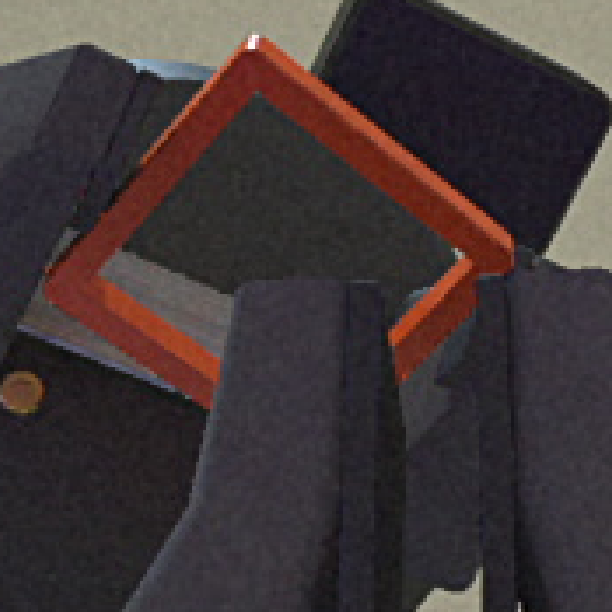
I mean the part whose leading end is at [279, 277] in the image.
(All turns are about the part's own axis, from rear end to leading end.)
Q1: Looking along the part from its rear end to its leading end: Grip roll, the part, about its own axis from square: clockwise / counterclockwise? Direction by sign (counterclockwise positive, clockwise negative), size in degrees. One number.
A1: 13

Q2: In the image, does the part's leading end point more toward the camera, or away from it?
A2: toward

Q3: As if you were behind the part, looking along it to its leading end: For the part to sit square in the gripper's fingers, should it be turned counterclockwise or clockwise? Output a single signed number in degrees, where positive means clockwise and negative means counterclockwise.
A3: 13

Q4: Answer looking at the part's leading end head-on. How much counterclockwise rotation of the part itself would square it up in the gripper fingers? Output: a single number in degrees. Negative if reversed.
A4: 13
